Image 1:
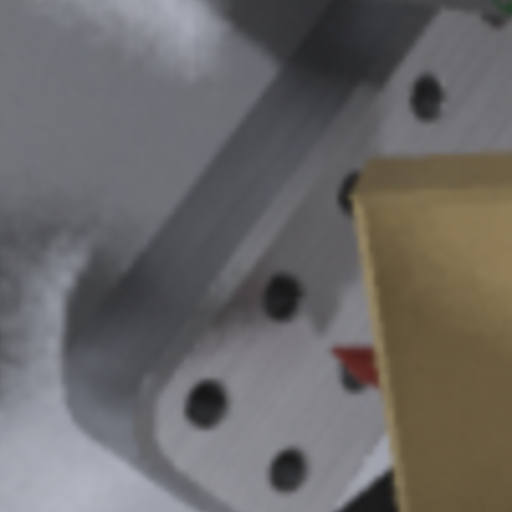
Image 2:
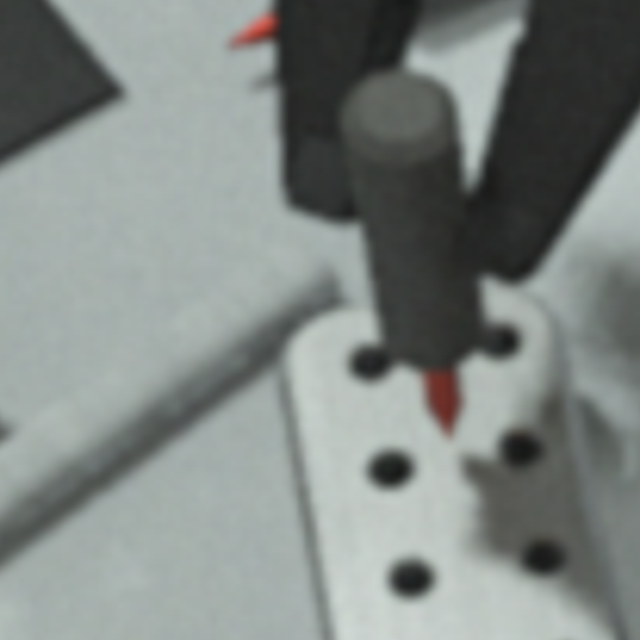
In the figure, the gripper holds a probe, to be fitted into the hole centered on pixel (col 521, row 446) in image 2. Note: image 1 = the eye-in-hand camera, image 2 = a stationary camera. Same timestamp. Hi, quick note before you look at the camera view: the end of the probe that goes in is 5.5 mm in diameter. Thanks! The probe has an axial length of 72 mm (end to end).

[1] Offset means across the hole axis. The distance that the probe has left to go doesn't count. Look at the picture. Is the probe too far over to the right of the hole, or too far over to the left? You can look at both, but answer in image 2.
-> left
